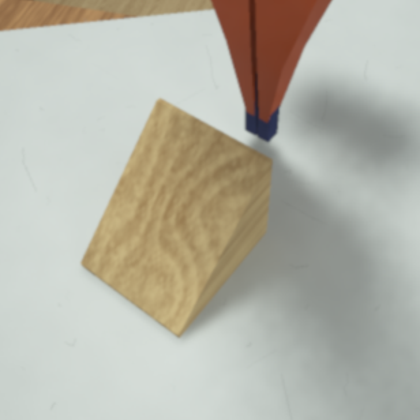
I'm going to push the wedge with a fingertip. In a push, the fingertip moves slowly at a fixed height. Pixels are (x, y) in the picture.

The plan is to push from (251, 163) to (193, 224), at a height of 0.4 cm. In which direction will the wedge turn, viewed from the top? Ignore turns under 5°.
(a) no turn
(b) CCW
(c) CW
a
